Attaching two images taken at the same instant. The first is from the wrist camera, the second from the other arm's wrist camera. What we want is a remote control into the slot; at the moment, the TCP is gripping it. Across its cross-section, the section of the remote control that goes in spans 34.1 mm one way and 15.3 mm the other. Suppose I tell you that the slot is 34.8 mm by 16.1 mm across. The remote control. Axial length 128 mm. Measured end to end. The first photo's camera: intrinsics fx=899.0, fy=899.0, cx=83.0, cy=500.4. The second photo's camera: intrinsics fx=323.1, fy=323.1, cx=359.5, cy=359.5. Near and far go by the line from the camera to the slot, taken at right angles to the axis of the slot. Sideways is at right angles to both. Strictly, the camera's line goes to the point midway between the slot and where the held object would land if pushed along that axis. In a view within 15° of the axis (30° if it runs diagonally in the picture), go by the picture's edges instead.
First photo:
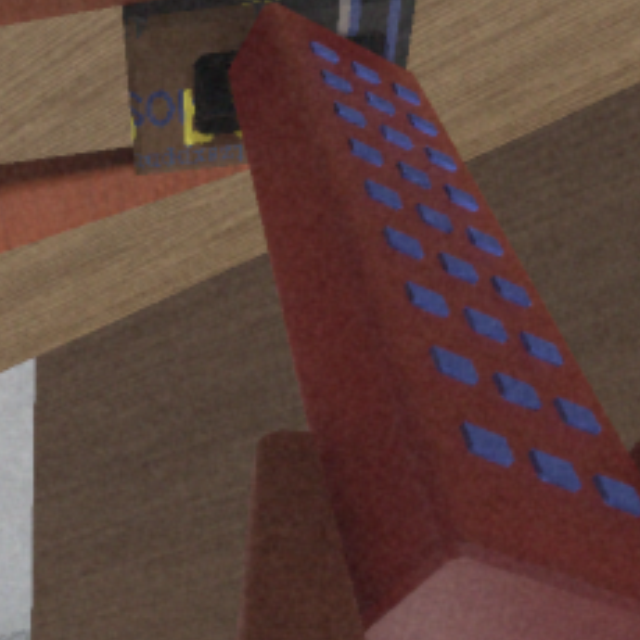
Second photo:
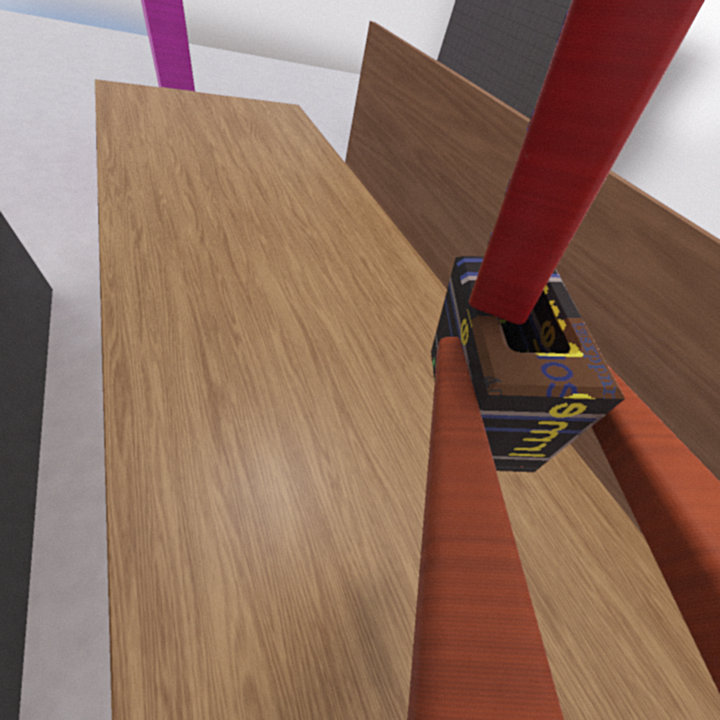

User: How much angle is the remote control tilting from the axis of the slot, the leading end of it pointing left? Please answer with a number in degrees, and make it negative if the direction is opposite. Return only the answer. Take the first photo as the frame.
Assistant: 0
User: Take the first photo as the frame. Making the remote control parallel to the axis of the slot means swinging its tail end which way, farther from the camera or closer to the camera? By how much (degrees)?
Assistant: 0°
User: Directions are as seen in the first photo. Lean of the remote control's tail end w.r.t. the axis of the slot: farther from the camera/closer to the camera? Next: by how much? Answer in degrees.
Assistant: 0°
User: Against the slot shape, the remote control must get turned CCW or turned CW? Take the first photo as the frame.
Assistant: CCW
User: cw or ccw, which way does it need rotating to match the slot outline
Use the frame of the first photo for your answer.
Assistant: ccw
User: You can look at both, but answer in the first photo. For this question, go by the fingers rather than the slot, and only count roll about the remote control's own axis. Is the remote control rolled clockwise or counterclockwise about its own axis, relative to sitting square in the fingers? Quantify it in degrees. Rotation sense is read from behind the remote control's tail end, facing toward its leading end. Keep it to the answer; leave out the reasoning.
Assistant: Clockwise, 23°
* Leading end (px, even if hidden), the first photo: (321, 76)
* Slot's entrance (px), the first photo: (284, 90)
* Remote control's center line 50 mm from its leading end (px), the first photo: (375, 210)
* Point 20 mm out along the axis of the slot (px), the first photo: (299, 138)
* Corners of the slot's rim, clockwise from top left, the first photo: (193, 58), (381, 36), (372, 121), (196, 140)
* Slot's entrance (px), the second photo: (525, 301)
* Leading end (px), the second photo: (512, 282)
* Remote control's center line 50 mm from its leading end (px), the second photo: (619, 47)
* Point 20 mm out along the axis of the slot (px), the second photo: (559, 237)
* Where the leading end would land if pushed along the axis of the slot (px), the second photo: (510, 286)
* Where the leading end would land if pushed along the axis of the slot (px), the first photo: (320, 73)
